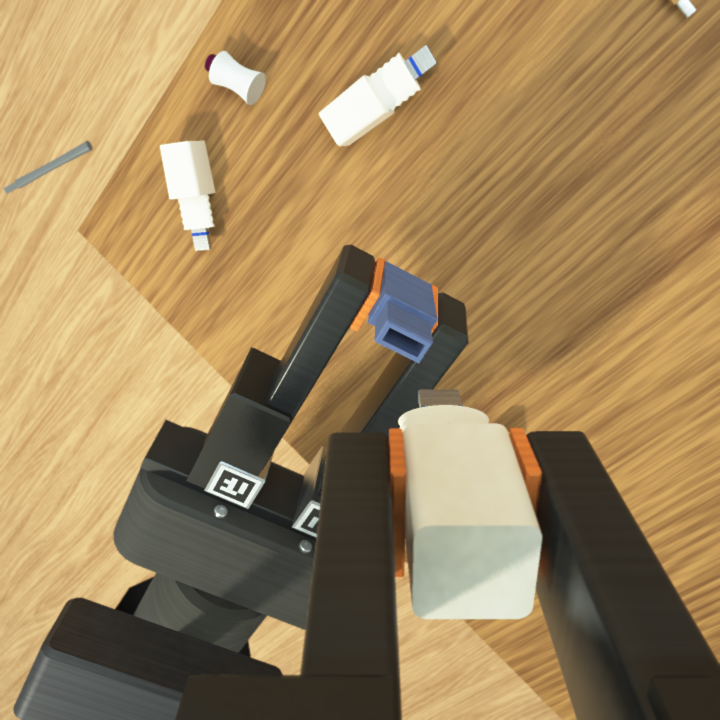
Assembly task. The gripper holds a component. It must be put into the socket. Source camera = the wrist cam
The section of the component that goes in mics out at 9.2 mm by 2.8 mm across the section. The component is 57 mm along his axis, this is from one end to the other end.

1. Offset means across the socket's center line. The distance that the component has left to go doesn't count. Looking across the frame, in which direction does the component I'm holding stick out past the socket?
To the right.
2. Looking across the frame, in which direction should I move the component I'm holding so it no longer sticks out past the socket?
To the left.
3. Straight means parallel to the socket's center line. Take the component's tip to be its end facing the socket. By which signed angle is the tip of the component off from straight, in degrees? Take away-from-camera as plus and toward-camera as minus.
+2.9°
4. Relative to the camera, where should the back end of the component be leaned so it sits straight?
Away from the camera
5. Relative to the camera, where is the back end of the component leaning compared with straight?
Toward the camera
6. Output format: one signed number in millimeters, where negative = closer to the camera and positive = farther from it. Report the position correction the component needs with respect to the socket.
-4.6
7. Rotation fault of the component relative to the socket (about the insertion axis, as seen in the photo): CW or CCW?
CCW
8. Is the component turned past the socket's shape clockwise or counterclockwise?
counterclockwise
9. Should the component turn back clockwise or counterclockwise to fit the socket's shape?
clockwise
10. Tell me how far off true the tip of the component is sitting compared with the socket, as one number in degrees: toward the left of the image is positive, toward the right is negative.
1.7°
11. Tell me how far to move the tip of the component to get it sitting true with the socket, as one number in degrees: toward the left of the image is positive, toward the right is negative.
-1.7°
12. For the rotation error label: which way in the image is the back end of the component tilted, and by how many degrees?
Right, 1.7°
